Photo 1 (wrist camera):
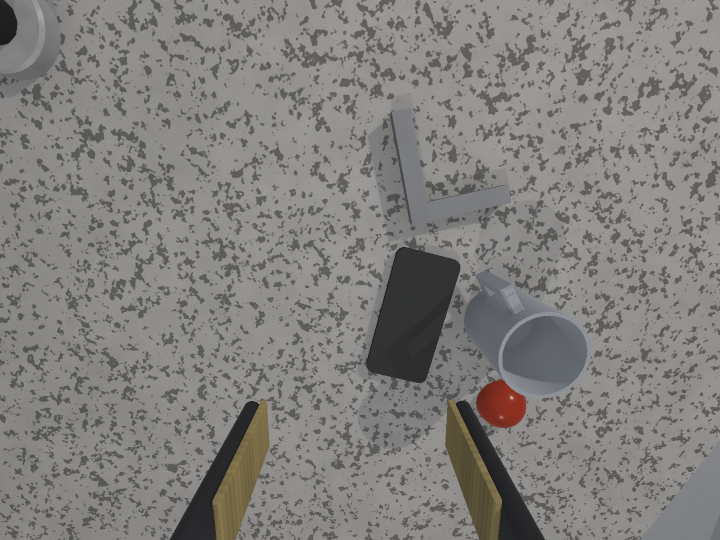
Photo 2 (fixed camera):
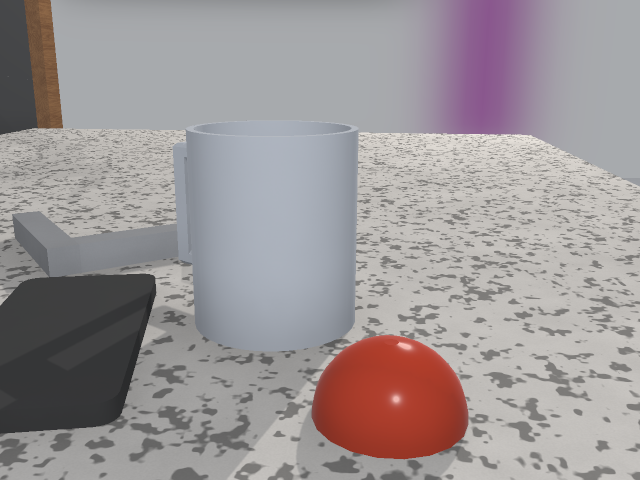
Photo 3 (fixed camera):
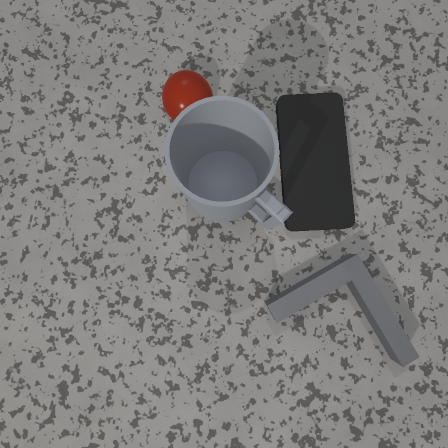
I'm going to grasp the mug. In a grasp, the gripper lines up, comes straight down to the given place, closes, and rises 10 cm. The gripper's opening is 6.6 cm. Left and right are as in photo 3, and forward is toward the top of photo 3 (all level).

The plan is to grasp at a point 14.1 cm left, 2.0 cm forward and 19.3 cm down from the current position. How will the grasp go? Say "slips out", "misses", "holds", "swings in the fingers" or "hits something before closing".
holds
